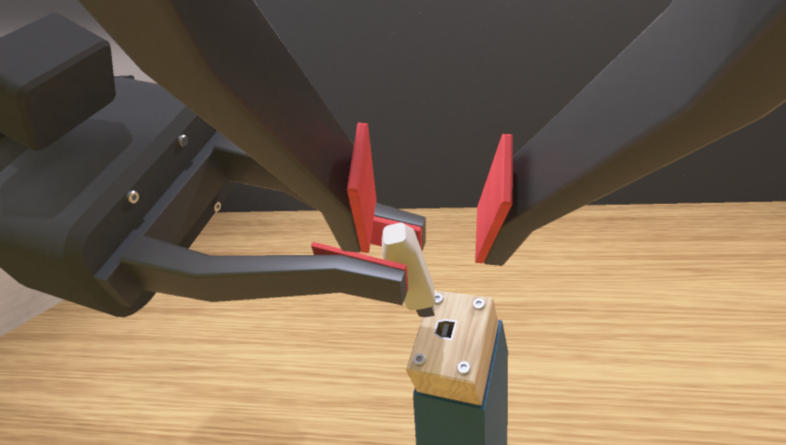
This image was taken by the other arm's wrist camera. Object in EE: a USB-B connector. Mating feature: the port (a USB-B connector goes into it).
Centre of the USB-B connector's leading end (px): (426, 310)
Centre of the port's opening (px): (444, 328)
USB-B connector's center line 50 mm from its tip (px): (397, 239)
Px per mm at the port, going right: 2.1
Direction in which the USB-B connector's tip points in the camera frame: [0.27, 0.65, 0.71]
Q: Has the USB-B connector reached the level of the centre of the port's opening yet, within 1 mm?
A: No
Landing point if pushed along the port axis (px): (433, 327)
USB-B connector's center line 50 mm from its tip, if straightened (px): (397, 238)
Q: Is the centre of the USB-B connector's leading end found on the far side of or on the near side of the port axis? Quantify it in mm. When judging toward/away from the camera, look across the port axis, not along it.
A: Far side, 2.7 mm
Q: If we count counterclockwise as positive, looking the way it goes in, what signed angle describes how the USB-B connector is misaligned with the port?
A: 21°
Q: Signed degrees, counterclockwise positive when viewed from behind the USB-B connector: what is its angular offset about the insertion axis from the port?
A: +21
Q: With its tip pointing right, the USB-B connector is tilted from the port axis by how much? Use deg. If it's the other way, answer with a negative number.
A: 1
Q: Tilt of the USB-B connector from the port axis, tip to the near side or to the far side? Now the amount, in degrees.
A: 0 deg
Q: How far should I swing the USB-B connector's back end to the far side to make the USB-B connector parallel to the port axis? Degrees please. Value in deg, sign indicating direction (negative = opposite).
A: 0
